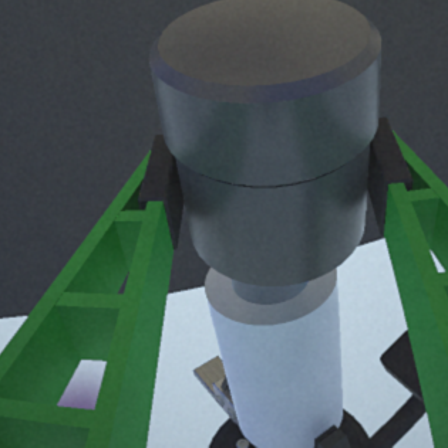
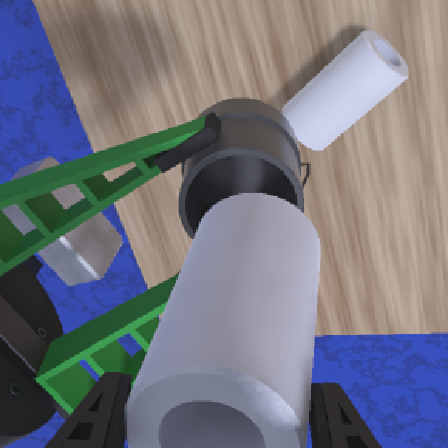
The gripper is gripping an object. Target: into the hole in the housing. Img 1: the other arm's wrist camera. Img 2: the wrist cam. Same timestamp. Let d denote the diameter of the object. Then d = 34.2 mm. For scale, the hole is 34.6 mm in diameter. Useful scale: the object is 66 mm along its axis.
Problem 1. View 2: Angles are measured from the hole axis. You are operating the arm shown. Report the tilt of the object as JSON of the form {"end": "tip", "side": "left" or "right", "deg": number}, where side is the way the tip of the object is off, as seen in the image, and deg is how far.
{"end": "tip", "side": "right", "deg": 9}
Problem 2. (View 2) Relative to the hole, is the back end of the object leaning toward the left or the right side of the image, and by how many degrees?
Toward the left side, 9 degrees
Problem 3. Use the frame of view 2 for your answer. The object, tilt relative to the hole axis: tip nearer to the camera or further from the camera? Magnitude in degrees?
nearer, 2 degrees
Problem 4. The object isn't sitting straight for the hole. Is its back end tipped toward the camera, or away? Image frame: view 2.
Away
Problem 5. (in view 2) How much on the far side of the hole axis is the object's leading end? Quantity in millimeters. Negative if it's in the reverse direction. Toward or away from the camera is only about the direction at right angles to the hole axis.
+0.3
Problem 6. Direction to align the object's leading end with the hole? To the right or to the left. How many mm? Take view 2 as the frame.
left, 4.4 mm
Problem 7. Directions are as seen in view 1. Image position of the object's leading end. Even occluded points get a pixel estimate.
(270, 277)
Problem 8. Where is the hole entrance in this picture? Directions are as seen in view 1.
(277, 220)
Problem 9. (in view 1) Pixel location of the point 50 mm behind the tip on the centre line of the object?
(287, 388)
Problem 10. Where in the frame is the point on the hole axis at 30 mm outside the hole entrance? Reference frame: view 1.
(282, 300)
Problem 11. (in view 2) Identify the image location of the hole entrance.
(241, 206)
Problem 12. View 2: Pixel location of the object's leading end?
(257, 248)
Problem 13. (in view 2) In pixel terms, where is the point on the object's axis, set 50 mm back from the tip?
(226, 381)
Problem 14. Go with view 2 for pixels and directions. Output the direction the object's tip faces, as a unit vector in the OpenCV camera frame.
[0.18, -0.38, 0.91]
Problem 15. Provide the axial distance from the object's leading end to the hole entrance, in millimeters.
24.4 mm
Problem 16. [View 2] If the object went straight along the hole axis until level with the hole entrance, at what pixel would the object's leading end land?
(255, 207)
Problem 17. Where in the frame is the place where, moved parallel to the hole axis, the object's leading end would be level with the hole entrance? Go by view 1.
(265, 211)
